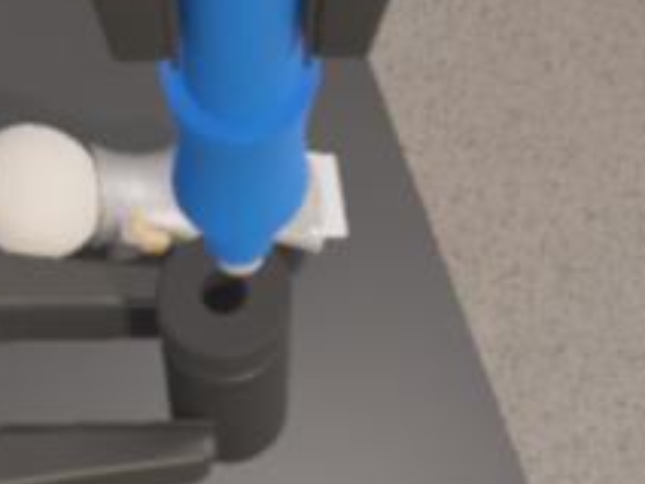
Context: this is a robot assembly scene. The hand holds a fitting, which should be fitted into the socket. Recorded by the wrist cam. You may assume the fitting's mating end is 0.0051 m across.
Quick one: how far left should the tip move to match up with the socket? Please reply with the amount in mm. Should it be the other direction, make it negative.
1.9

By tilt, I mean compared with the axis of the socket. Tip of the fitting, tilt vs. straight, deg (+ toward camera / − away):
-6°

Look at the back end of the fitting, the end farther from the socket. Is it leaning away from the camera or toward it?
Toward it

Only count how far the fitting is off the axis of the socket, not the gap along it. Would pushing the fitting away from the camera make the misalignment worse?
No

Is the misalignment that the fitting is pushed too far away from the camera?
No

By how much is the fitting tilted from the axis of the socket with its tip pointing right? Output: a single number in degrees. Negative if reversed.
-1

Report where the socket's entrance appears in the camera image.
(223, 291)

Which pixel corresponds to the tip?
(239, 251)

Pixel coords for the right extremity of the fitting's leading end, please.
(263, 250)

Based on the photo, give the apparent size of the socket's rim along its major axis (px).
48 px

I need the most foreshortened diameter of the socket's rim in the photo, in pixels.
45 px

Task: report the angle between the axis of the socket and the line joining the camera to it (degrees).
27°

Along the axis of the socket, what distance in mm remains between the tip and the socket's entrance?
18.0 mm

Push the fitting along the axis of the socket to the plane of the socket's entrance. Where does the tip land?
(241, 329)
